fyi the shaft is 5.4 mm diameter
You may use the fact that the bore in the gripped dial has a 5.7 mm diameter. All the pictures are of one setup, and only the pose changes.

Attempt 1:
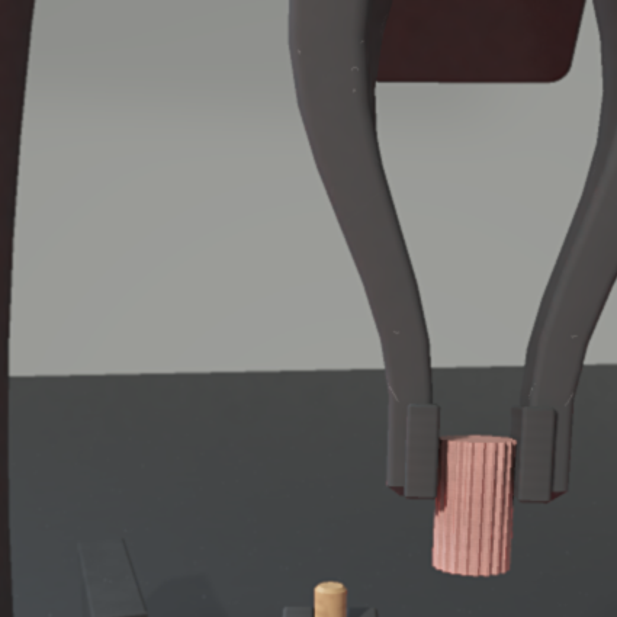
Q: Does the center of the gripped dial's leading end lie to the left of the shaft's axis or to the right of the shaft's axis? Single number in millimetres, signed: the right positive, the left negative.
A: +25.0

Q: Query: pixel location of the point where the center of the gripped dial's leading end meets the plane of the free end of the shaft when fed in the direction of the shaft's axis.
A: (471, 566)

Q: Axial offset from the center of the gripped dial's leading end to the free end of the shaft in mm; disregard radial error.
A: 0.2 mm

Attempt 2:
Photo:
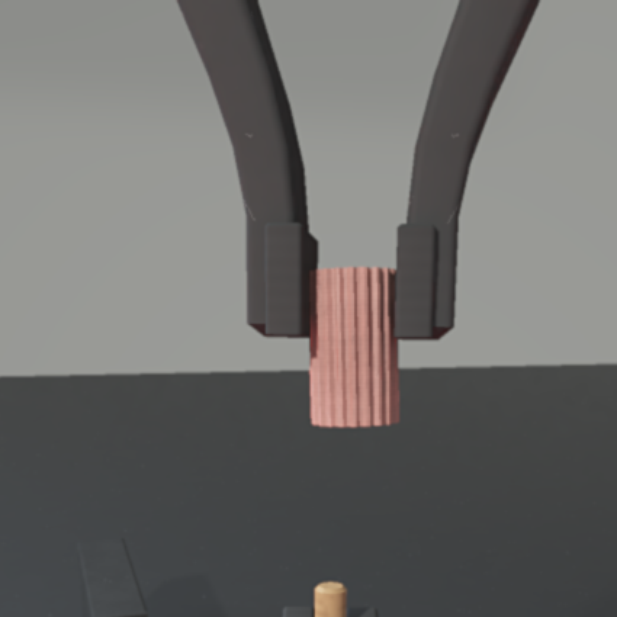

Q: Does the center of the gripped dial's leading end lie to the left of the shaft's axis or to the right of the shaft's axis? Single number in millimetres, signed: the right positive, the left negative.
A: +3.7

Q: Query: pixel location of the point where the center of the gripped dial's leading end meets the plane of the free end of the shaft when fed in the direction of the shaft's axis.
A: (352, 585)

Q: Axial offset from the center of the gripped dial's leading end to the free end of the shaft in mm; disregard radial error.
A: 27.8 mm

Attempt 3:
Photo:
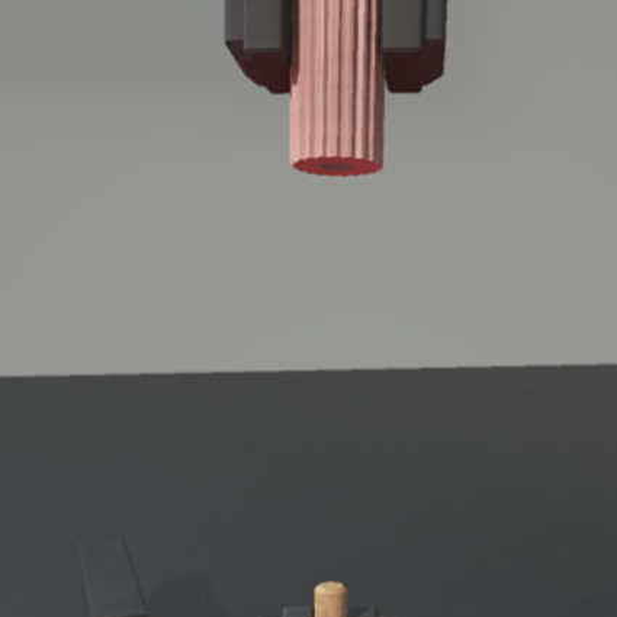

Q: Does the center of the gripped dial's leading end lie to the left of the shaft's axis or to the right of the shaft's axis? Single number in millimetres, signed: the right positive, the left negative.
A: 0.0

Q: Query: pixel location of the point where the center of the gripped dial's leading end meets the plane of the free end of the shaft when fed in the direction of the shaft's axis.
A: (331, 585)

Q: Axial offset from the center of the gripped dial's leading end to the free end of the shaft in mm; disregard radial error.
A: 67.3 mm

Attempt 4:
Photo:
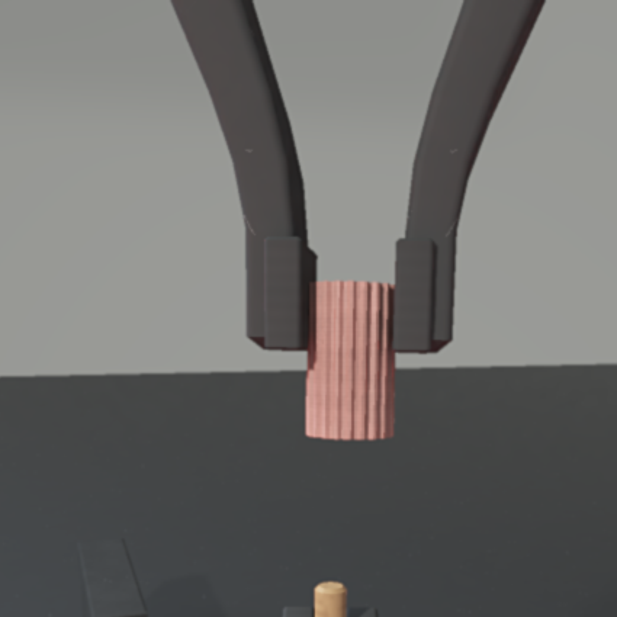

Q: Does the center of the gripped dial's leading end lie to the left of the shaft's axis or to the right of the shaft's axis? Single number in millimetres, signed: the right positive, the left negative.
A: +2.8

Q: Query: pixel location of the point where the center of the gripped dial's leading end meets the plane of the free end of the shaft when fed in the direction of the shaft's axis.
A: (347, 585)

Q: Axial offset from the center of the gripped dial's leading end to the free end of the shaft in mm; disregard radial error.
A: 25.8 mm

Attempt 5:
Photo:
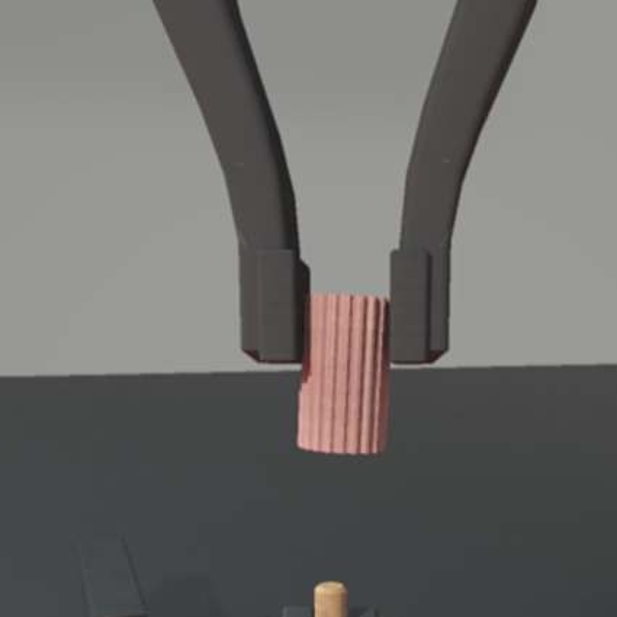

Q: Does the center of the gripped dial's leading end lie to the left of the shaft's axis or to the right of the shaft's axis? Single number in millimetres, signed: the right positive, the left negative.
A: +1.5

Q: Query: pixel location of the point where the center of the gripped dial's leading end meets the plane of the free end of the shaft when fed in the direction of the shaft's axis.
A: (339, 585)

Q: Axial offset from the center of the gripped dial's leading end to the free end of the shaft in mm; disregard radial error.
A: 23.8 mm

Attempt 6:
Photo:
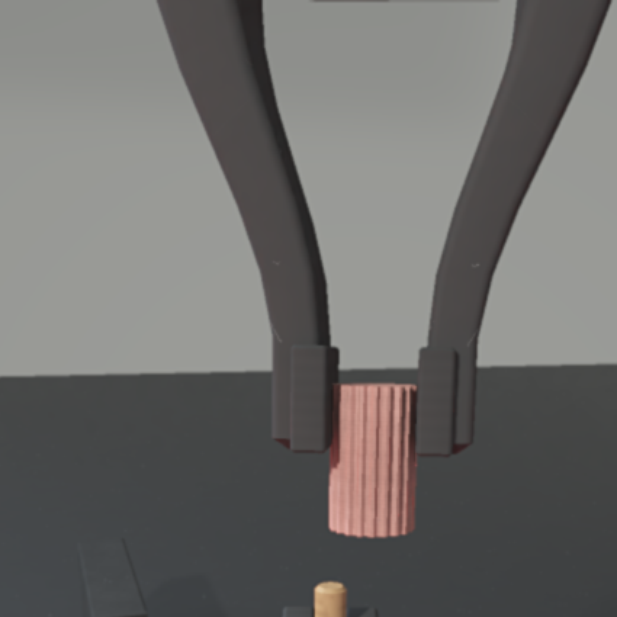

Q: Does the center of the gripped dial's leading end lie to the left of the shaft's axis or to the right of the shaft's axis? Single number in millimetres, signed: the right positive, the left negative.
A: +6.8

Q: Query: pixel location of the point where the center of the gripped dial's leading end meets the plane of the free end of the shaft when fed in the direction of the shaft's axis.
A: (370, 584)

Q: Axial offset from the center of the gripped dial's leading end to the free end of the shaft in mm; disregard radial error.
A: 10.0 mm

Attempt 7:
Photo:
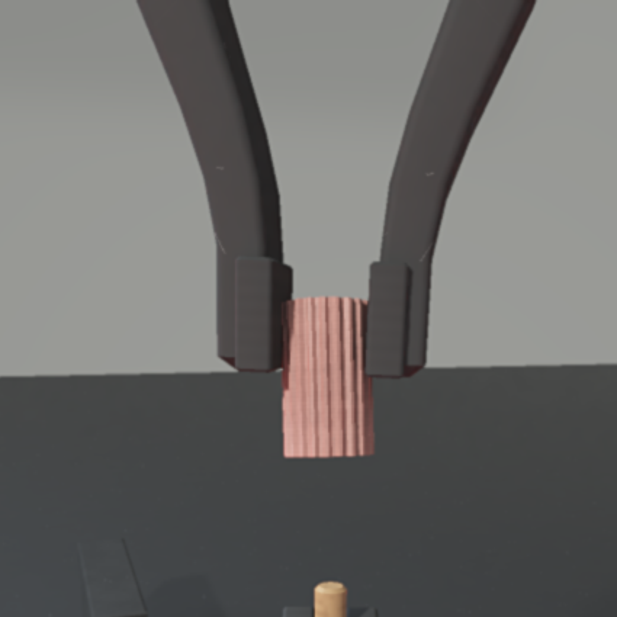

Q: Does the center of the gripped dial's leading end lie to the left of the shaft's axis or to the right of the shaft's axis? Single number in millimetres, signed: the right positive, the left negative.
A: -0.5

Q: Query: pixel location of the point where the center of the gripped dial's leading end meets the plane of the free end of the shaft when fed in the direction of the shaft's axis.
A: (327, 590)

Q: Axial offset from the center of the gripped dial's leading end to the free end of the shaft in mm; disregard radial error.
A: 22.8 mm
